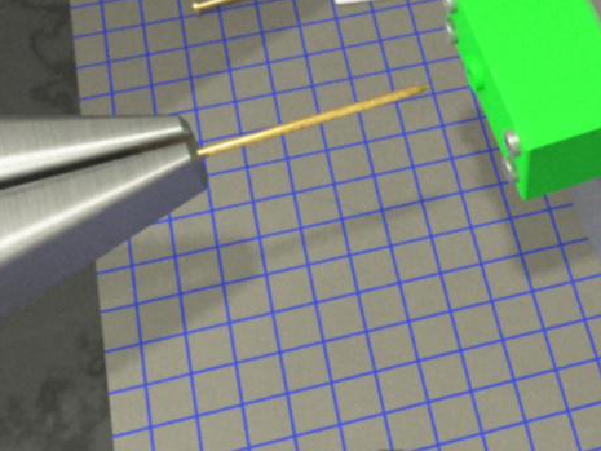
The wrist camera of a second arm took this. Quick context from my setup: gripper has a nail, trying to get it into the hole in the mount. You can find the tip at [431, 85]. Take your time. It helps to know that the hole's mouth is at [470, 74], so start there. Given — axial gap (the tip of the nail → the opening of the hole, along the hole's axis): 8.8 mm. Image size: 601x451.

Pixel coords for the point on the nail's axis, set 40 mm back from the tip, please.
[246, 139]

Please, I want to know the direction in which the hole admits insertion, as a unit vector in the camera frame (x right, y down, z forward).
[0.93, -0.31, 0.20]

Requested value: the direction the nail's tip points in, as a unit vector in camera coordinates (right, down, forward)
[0.93, -0.31, 0.20]

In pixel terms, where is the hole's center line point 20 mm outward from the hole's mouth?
[380, 100]

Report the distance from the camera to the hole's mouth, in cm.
22.2 cm

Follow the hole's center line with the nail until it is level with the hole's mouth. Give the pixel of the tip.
[469, 74]
